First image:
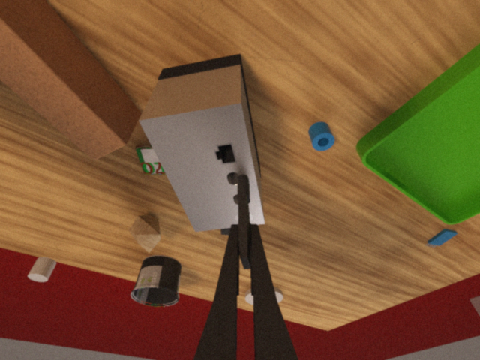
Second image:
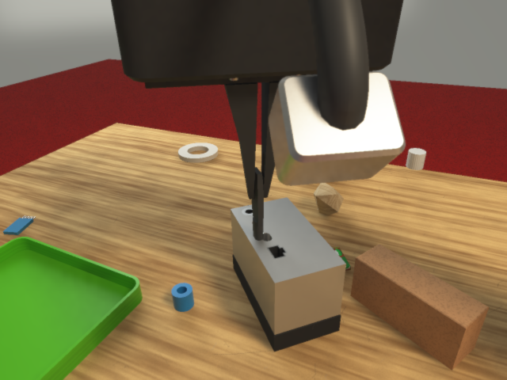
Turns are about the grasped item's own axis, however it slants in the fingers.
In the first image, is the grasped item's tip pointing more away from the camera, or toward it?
Away
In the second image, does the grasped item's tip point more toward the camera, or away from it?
Away
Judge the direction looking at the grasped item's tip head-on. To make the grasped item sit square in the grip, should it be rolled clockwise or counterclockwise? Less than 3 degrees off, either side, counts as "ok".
Counterclockwise
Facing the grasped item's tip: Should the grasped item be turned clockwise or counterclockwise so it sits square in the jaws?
Counterclockwise
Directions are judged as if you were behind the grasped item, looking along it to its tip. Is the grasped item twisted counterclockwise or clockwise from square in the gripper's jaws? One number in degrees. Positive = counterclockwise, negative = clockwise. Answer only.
9
